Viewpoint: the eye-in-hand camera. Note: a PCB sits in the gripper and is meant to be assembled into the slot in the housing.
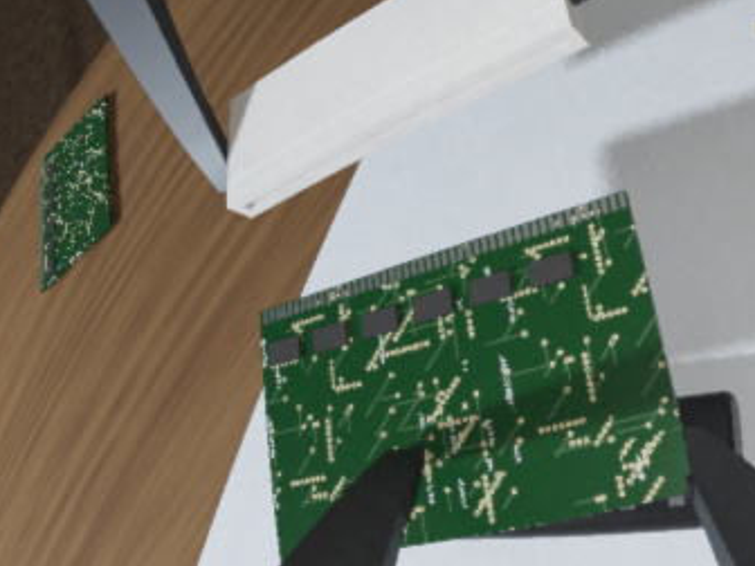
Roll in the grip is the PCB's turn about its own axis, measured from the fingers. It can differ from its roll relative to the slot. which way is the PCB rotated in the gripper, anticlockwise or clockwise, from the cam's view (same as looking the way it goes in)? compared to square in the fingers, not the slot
anticlockwise
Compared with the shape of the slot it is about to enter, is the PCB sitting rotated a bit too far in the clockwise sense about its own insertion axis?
Yes
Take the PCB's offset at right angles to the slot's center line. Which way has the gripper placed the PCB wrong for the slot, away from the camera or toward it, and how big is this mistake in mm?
Away from the camera, 8.7 mm.
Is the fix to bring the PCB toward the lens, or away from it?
Toward the lens, 8.7 mm.
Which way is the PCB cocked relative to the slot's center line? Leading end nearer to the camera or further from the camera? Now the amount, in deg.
0°
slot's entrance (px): (384, 132)
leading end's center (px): (424, 257)
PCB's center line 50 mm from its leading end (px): (453, 475)
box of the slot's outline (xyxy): [247, 41, 563, 207]
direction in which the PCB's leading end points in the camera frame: [-0.17, -0.91, 0.38]
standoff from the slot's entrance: 29.1 mm
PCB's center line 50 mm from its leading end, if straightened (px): (453, 475)
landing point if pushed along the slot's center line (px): (411, 149)
